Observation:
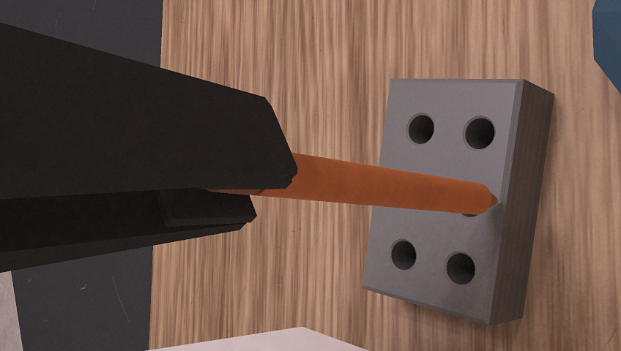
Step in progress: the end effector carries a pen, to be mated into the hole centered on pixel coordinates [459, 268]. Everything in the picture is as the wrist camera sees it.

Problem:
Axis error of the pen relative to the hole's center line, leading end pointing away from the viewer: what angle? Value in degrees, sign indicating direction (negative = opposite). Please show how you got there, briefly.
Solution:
If it were straight, the pen would be seen about 25° from end-on
It's seen about 27° from end-on
Its back end leans 27 - 25 = 2° away from the viewer, so its leading end points toward the viewer
Answer: -2
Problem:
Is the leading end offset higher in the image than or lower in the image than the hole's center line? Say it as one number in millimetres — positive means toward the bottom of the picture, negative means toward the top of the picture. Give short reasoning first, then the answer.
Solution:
Leading end at (499, 201), hole at (459, 268)
Gap along the axis ≈ 1.2 mm
Pushed straight in, it lands at (501, 201)
Its miss has a component of 67.8 px toward the top of the picture
Scale that way ≈ 3.66 px/mm
Offset = 67.8 / 3.66 = 18.5 mm
Answer: -18.5
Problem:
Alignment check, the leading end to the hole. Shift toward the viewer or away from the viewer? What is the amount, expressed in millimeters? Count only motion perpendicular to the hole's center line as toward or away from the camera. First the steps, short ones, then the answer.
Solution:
Leading end at (499, 201), hole at (459, 268)
Gap along the axis ≈ 1.2 mm
Pushed straight in, it lands at (501, 201)
Its miss has a component of 42.3 px toward the viewer
Scale that way ≈ 3.39 px/mm
Offset = 42.3 / 3.39 = 12.5 mm
Answer: Away, 12.5 mm
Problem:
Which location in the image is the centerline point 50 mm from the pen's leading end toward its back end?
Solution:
(385, 187)
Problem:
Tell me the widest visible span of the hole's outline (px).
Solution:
32 px
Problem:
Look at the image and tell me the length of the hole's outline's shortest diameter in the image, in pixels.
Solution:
28 px
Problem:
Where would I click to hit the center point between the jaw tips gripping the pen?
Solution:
(257, 165)
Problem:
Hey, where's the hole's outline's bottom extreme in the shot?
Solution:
(459, 284)
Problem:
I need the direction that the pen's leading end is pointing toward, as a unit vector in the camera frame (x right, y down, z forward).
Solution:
[0.69, 0.09, 0.72]
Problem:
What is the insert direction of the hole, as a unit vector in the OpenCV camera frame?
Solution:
[0.66, 0.08, 0.75]
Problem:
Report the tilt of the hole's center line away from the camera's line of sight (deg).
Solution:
28°
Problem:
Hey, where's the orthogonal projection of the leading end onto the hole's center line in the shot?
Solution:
(457, 269)
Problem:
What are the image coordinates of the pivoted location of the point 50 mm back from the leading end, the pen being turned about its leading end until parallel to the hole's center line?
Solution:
(393, 189)
